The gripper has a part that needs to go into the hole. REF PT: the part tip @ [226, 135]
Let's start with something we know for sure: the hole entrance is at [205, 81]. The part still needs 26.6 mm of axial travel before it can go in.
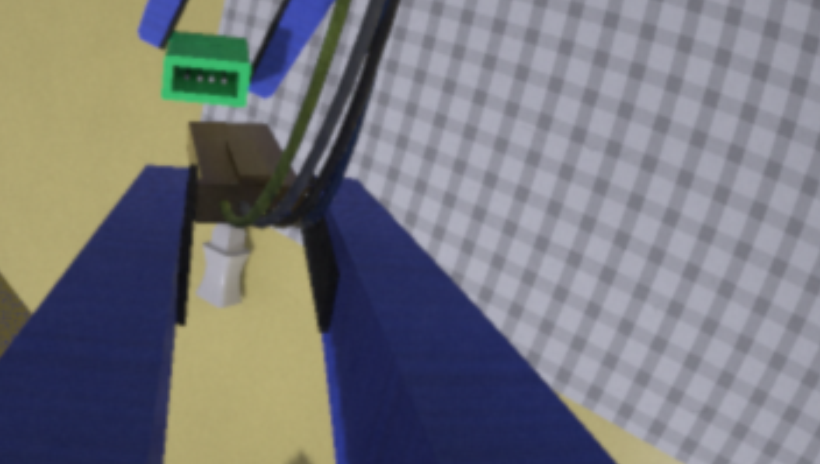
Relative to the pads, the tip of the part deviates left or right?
Left
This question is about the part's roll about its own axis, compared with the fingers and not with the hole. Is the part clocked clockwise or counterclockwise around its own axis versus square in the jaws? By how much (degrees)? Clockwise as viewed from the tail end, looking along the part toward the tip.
0 degrees
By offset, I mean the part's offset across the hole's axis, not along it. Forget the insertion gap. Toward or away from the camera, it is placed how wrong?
Too far away from the camera
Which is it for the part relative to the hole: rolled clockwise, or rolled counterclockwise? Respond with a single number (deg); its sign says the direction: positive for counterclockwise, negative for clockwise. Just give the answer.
+2
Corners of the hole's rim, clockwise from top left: [172, 65], [240, 71], [237, 97], [170, 91]
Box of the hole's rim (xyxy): [170, 65, 240, 97]
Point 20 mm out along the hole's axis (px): [202, 114]
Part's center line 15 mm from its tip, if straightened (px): [227, 172]
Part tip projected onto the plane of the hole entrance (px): [226, 88]
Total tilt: 7 degrees
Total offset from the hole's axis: 4.4 mm
